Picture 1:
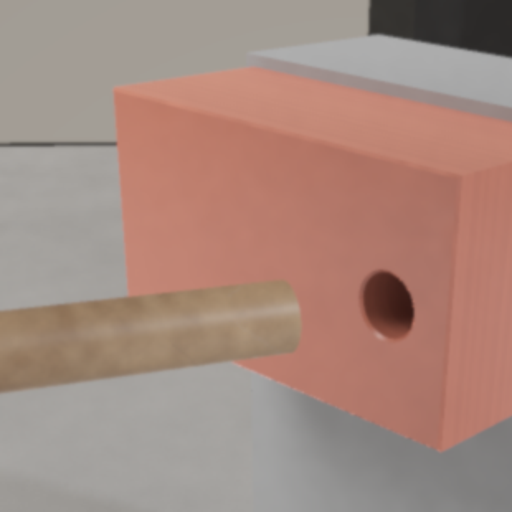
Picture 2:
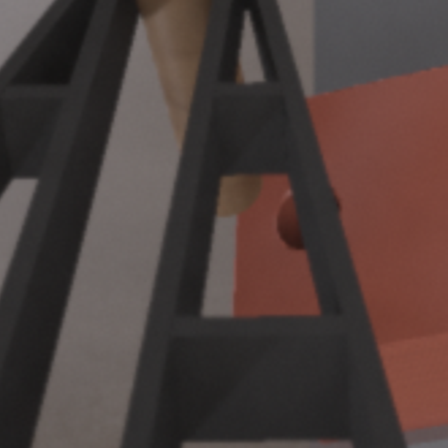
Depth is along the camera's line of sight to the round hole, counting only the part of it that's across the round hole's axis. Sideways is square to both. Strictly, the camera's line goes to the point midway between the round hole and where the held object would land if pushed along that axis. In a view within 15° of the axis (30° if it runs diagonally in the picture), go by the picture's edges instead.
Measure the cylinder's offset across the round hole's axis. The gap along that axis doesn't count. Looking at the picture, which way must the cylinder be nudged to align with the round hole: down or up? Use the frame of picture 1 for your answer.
Down
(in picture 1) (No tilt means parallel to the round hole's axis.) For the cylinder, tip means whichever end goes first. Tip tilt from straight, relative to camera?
17.5° toward the camera.
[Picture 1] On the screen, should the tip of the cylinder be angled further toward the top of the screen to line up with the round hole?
Yes
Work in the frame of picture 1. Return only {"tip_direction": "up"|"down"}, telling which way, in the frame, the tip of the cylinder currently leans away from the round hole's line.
{"tip_direction": "down"}
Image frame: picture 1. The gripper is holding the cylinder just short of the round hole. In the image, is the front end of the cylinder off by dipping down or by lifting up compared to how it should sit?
down
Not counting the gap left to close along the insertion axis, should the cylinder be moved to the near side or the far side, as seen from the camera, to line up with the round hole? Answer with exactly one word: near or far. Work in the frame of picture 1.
far
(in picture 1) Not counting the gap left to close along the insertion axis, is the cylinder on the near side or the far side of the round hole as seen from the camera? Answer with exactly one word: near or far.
near
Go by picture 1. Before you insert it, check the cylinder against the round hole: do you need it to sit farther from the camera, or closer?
Farther
